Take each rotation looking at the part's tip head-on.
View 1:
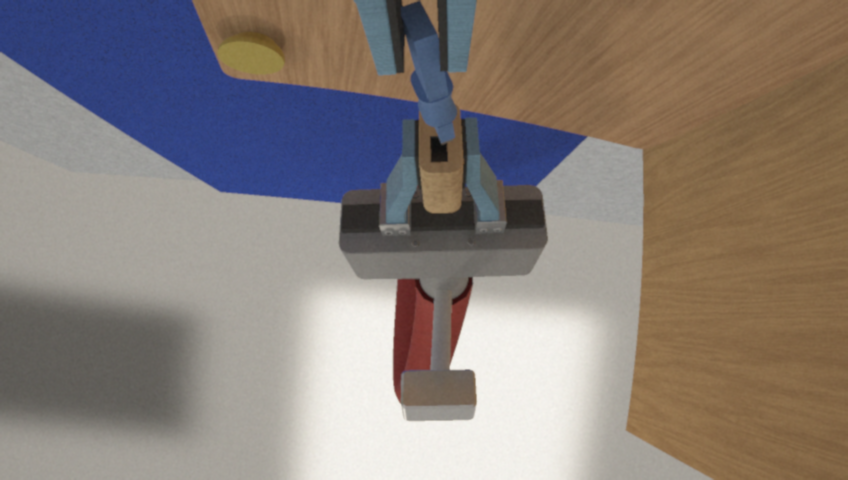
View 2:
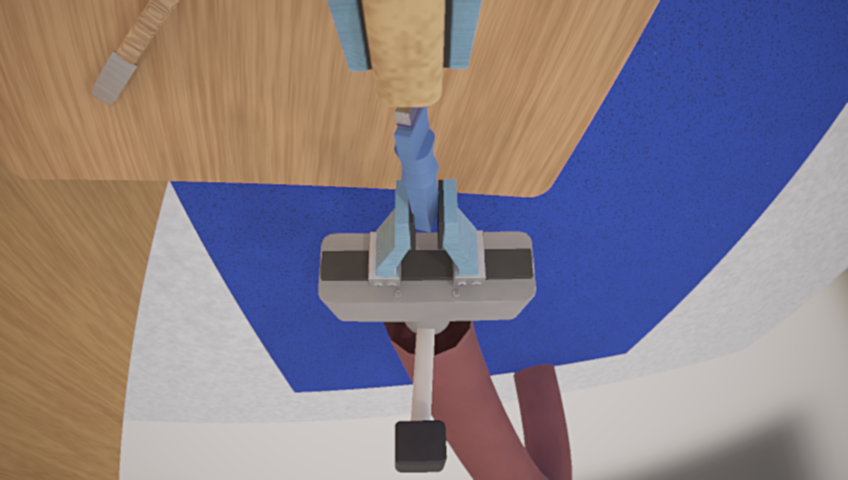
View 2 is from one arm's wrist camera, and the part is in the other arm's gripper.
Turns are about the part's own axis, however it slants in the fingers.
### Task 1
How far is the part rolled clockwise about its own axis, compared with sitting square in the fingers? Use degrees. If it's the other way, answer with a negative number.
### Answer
19
